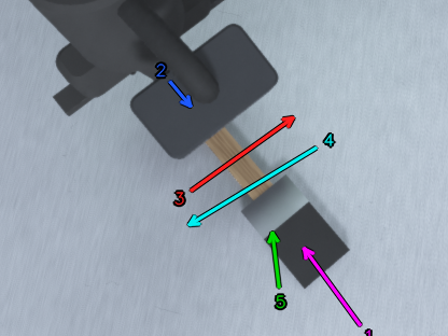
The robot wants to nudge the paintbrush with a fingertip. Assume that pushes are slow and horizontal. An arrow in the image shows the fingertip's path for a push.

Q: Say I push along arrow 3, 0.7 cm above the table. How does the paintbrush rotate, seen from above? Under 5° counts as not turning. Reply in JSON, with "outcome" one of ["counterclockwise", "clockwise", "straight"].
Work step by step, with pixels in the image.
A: The push goes from [191, 190] to [292, 117].
In the image, it goes mostly right.
The center of mass is at [266, 197].
The push's line passes above the center of mass.
Pushing right, above the center of mass, turns it clockwise.
Answer: {"outcome": "clockwise"}
